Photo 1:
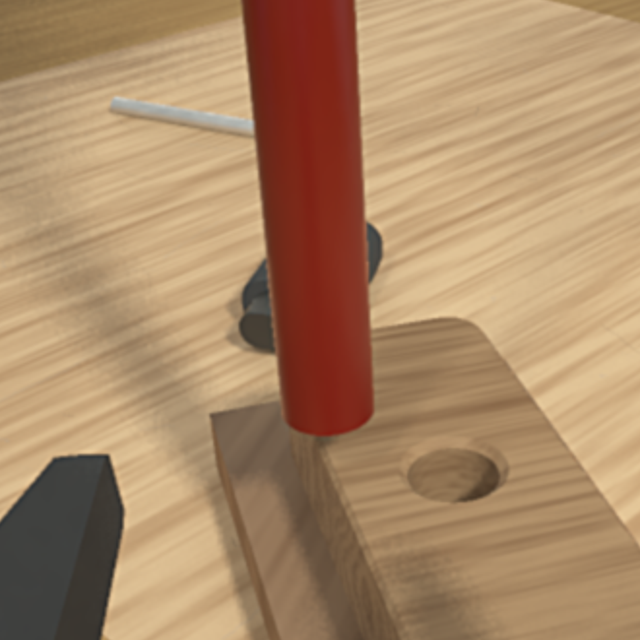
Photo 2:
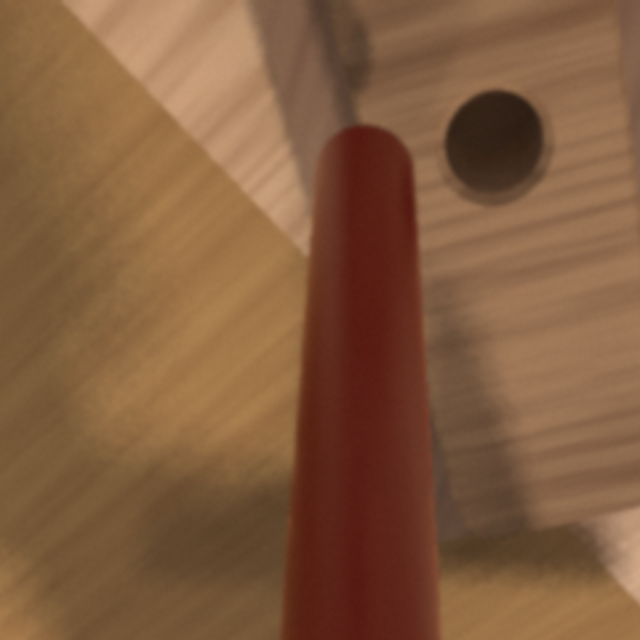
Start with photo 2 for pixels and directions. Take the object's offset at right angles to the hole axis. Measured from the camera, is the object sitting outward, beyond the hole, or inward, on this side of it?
Inward

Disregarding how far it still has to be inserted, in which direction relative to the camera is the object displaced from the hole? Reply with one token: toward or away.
toward

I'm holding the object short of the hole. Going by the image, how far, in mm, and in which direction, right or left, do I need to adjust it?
15.1 mm, right
